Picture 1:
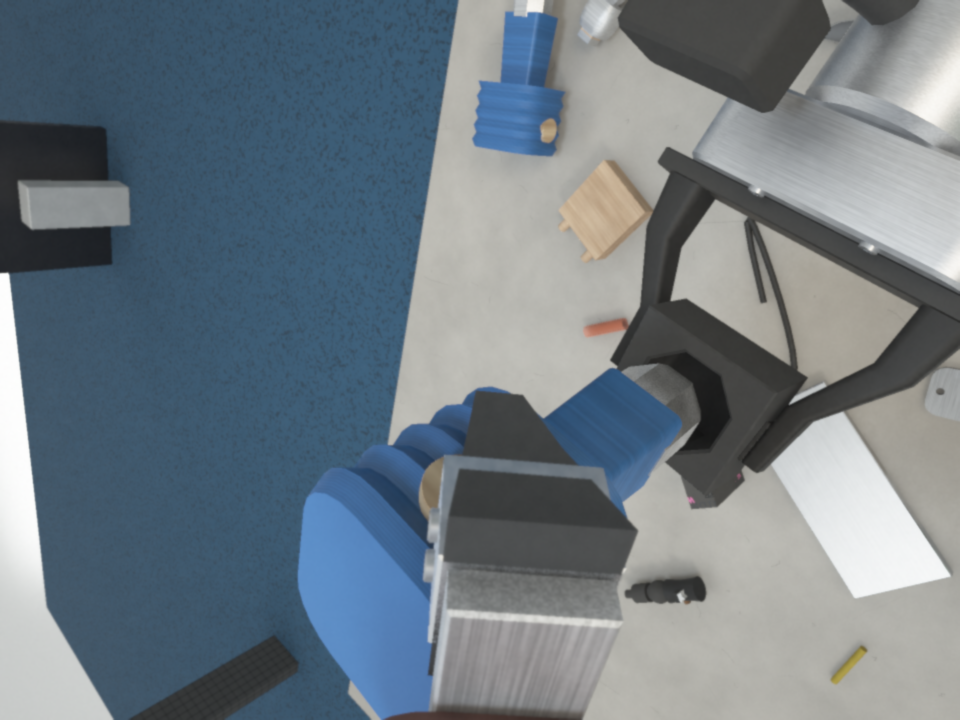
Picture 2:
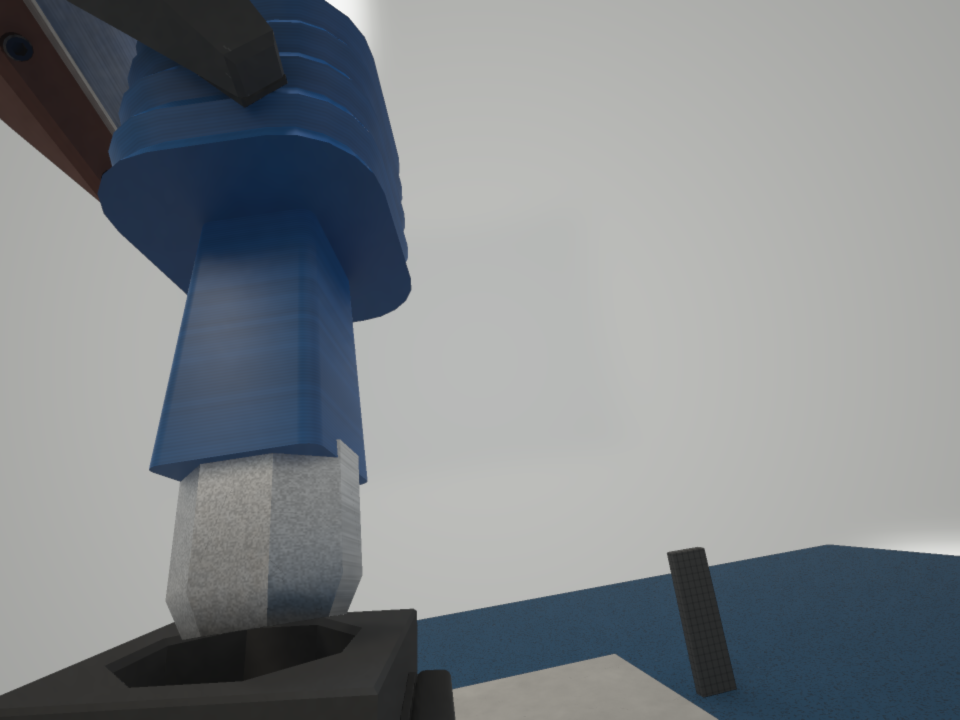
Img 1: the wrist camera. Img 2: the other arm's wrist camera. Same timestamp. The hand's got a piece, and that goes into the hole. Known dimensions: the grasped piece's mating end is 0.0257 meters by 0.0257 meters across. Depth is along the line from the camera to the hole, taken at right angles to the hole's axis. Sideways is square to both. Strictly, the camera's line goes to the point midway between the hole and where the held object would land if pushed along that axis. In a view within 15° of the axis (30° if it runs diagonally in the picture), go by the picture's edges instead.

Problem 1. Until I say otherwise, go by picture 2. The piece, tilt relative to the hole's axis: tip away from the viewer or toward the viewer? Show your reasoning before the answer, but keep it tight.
If it were straight, the piece would be seen about 79° from end-on
It's seen about 90° from end-on
Its rear end leans 90 - 79 = 11° away from the viewer, so its tip points toward the viewer
=> toward
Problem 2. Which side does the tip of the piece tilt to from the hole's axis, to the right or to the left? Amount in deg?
1° right
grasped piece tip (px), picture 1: x=665, y=398
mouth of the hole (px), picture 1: x=677, y=403
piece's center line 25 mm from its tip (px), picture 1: x=620, y=433
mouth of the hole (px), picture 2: x=245, y=644
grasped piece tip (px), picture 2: x=269, y=626
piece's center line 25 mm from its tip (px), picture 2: x=275, y=461
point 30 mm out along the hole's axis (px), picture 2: x=260, y=440
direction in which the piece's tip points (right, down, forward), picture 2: [0.14, 0.89, -0.43]
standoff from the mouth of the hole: 2.4 mm
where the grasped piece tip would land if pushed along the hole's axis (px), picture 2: x=267, y=643
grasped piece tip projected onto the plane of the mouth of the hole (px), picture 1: x=669, y=396
